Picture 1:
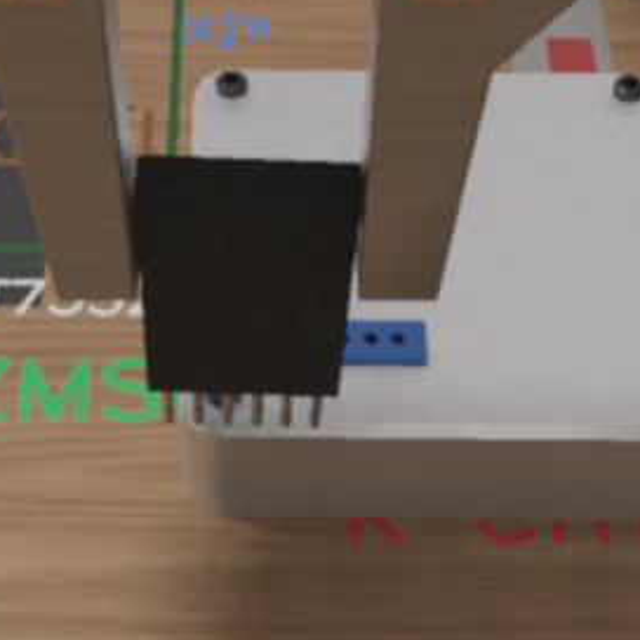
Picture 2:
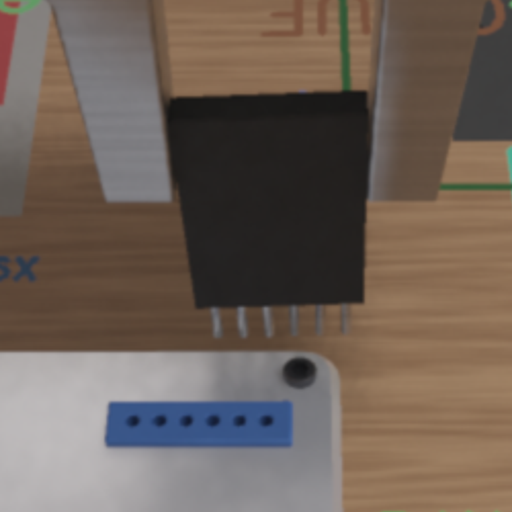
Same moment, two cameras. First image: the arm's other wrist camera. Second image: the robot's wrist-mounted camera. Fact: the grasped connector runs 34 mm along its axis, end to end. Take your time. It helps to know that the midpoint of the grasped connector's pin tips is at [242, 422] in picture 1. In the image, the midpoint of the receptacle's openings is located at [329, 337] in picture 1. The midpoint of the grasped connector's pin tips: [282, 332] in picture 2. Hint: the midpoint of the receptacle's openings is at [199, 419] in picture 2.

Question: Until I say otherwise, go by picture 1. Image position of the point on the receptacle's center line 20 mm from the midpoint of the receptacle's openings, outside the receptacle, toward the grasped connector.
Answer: [338, 194]

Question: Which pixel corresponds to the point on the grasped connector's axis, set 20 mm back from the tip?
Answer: [245, 287]

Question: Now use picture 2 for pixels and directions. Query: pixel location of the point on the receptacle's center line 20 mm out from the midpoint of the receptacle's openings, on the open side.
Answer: [184, 305]

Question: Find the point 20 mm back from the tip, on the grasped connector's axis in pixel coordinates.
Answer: [274, 209]

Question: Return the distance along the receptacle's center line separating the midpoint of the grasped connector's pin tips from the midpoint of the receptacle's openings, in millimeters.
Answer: 0.5

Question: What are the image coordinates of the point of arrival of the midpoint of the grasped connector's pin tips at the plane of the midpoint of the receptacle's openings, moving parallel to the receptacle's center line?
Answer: [282, 335]

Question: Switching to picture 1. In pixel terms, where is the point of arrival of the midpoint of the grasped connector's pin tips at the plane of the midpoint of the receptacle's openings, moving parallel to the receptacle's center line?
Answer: [242, 424]

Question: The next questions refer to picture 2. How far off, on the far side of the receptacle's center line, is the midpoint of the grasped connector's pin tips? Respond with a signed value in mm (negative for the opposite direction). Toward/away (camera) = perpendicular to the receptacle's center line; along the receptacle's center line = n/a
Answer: 13.8

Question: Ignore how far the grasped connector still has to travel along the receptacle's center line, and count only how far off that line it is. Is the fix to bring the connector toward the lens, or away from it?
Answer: Toward the lens, 13.8 mm.

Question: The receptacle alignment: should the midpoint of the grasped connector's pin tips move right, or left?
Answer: Left

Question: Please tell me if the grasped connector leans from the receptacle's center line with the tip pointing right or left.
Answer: Right

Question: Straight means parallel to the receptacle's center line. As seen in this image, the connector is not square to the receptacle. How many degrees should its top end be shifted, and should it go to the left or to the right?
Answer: 1.7 degrees, to the right

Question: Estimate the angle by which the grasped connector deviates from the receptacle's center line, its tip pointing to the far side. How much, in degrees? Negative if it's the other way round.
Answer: -1.7

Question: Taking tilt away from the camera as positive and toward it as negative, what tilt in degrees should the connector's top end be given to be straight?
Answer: -1.7°

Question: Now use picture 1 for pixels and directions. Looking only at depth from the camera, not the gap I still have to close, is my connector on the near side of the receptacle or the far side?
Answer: It's on the near side.

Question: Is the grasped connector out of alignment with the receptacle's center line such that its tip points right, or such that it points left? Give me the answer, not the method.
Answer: Left

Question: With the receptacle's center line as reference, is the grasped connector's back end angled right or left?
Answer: Right
